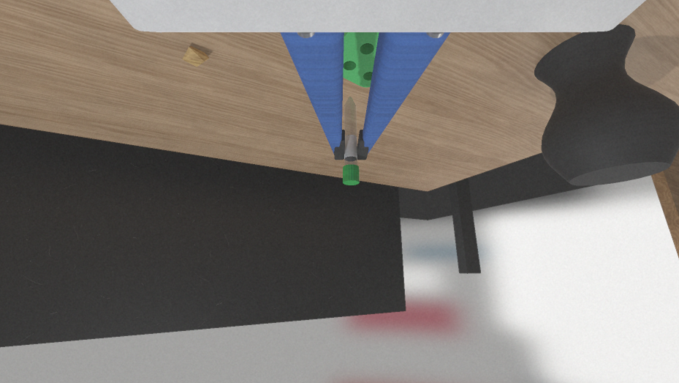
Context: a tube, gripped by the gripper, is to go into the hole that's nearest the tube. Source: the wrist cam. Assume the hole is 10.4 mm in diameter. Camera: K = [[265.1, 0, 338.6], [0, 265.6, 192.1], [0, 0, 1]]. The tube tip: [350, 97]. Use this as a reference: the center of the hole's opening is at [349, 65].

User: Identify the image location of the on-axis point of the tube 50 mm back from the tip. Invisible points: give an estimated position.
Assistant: [350, 158]

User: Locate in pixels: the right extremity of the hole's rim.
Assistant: [356, 65]

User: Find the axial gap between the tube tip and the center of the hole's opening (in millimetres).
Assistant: 29.6 mm

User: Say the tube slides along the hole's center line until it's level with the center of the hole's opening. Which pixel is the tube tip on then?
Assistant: [349, 64]

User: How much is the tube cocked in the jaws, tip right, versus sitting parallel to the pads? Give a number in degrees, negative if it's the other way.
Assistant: 0
